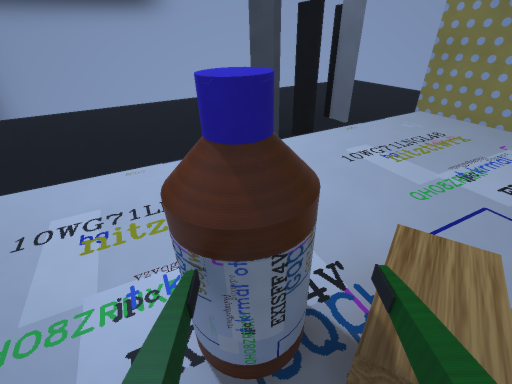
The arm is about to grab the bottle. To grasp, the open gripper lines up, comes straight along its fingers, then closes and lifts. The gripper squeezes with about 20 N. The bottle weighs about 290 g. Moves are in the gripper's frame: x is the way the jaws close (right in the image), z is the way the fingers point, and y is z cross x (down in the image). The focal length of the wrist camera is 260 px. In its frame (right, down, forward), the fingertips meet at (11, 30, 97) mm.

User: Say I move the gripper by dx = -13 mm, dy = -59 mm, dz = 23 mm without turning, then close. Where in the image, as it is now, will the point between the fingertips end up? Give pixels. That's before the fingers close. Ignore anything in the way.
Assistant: (244, 98)

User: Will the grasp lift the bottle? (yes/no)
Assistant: no

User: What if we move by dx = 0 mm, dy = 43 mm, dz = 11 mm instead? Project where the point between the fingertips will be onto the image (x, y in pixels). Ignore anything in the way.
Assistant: (280, 315)

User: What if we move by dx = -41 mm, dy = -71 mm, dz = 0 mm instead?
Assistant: (119, 65)

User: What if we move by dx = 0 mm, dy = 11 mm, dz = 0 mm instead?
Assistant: (284, 292)

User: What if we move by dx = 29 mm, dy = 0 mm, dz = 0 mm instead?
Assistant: (364, 271)

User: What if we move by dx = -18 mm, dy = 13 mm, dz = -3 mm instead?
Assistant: (239, 303)

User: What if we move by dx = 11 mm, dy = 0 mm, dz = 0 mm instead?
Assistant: (315, 272)

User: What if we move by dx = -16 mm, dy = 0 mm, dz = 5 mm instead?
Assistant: (242, 264)
